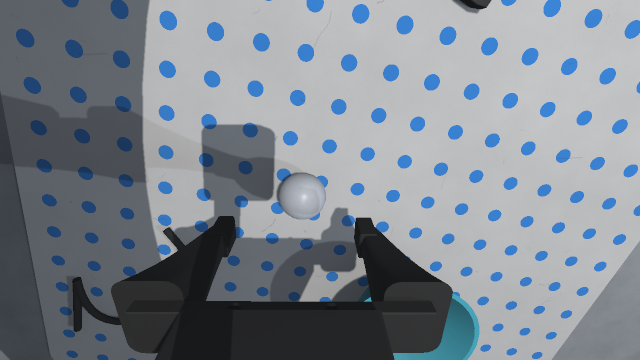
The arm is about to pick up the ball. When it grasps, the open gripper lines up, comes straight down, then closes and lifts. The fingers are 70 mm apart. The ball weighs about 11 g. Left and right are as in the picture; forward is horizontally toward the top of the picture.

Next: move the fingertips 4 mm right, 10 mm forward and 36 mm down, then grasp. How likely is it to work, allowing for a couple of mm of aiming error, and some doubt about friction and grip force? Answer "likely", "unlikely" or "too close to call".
likely

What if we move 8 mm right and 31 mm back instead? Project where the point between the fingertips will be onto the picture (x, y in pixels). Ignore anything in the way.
(308, 269)

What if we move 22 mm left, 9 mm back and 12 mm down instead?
(263, 230)

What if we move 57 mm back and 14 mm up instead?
(297, 319)

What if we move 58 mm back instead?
(298, 302)

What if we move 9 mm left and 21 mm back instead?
(282, 257)

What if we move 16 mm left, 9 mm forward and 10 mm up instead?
(264, 223)

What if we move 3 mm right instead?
(300, 227)

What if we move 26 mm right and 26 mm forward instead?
(341, 187)
